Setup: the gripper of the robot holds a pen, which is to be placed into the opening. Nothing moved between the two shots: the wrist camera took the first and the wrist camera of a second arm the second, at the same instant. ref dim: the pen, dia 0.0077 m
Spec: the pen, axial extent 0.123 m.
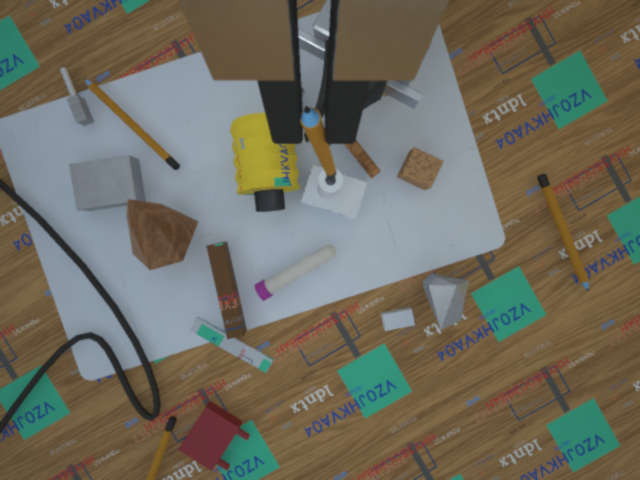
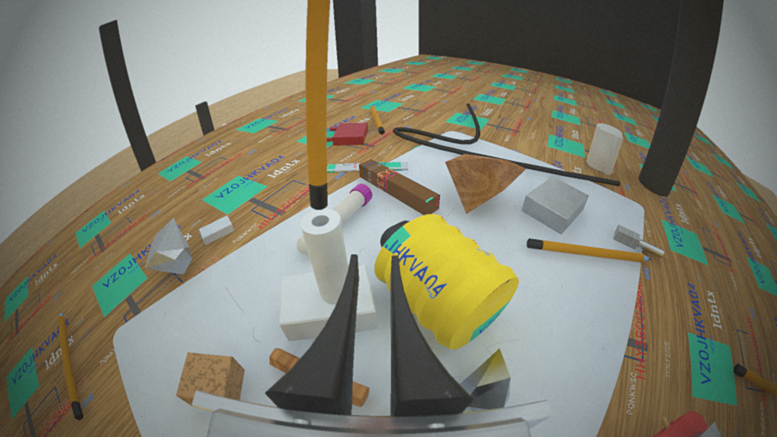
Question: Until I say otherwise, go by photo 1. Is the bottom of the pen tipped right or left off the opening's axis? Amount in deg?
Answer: 7° right
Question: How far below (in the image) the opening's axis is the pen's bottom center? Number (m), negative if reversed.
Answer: -0.0034
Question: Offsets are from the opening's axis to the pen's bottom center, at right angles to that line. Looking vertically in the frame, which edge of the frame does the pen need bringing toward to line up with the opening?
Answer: The bottom edge
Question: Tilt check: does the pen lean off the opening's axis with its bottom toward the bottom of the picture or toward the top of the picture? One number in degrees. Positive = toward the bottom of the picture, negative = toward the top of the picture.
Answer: 0
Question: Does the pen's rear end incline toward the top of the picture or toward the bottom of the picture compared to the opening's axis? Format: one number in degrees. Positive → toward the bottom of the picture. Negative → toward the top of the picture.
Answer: 0
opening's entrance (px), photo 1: (330, 180)
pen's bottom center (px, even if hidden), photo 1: (331, 173)
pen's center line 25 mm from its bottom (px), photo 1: (328, 166)
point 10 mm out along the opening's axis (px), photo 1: (331, 177)
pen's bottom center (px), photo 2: (319, 206)
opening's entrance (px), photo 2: (320, 220)
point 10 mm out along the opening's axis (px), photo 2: (316, 202)
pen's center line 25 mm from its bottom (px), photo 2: (316, 152)
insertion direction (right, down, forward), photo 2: [0.03, 0.78, 0.62]
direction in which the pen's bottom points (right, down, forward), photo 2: [-0.08, 0.82, 0.57]
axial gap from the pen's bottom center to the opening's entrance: 0.0100 m
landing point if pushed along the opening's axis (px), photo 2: (322, 224)
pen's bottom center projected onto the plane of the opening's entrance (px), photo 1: (330, 175)
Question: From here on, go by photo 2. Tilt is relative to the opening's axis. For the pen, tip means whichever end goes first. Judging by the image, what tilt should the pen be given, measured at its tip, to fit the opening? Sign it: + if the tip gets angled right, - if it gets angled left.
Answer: 7°
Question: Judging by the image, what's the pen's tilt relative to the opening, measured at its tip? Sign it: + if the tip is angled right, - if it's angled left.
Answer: -7°
